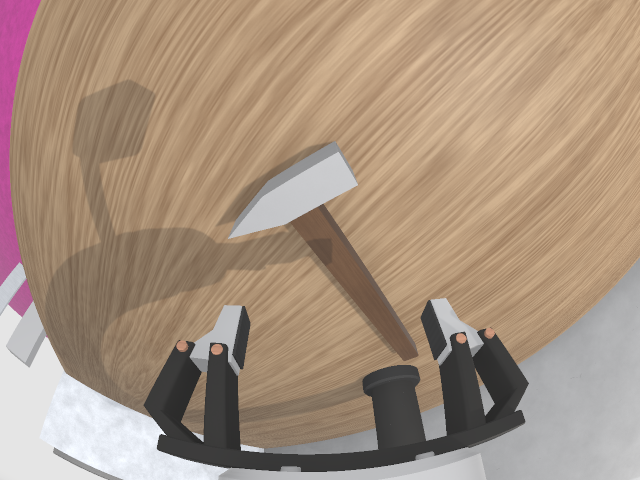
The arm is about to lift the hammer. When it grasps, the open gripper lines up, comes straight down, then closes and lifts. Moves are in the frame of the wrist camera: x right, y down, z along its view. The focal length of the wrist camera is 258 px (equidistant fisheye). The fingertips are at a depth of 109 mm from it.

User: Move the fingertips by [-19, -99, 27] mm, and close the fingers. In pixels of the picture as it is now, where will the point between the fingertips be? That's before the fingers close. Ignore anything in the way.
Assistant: [300, 123]

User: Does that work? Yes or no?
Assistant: No

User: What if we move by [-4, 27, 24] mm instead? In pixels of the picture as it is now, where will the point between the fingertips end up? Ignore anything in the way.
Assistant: [326, 348]

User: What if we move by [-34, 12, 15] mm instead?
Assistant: [268, 327]
